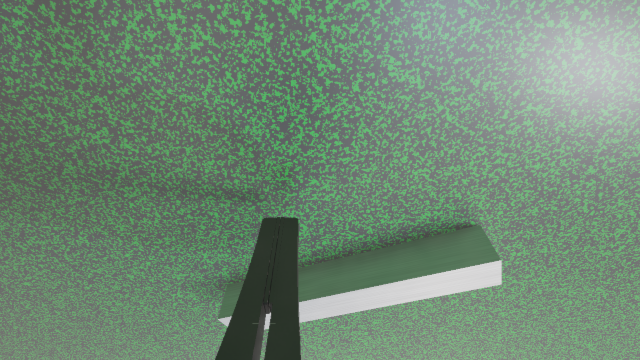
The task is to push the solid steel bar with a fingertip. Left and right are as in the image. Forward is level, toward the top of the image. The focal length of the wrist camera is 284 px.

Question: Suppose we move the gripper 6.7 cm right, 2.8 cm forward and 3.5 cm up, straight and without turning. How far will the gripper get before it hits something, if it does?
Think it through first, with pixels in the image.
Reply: Path of the gripper's tip: [281, 222] to [546, 253]
Height above the table: 1.2 cm to 4.8 cm
Nothing is in the way.
Answer: All the way

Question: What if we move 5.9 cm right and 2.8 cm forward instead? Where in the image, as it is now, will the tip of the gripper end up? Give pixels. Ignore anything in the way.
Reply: [453, 163]

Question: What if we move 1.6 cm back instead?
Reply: [284, 248]

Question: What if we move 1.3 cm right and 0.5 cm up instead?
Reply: [315, 232]

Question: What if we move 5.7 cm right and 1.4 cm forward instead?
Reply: [437, 195]
